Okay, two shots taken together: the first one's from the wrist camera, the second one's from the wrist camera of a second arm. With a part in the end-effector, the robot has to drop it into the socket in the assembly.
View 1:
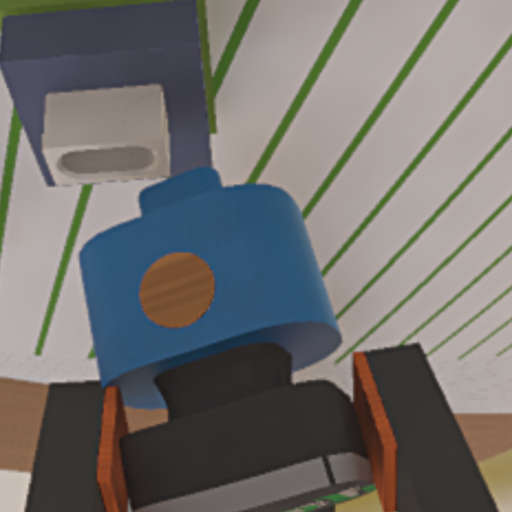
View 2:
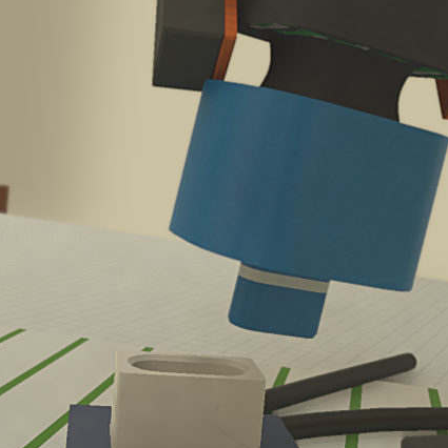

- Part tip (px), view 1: x=177, y=184
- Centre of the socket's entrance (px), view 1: x=107, y=163
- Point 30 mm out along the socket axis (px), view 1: x=109, y=286
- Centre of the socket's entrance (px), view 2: x=189, y=364
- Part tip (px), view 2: x=271, y=329
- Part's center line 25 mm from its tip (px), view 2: x=303, y=200
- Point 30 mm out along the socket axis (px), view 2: x=203, y=204
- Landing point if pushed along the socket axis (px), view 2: x=268, y=368
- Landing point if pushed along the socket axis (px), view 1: x=176, y=155
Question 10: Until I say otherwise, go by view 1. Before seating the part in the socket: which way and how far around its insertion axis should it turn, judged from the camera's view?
clockwise 17.0°
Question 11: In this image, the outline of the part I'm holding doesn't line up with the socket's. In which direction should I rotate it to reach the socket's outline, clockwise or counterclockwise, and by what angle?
Clockwise, 17.0°.
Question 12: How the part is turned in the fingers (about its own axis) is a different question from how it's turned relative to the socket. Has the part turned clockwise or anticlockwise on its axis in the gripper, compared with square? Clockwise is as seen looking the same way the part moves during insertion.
Anticlockwise
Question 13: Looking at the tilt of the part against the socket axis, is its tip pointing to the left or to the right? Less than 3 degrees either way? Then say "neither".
Left
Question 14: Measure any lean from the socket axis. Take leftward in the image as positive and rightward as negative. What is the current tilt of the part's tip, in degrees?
8.6°
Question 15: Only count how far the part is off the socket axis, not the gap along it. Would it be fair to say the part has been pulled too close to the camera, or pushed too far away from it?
pulled
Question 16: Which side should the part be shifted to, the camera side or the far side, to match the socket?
The far side, 3 mm.
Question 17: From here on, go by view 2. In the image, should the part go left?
Yes
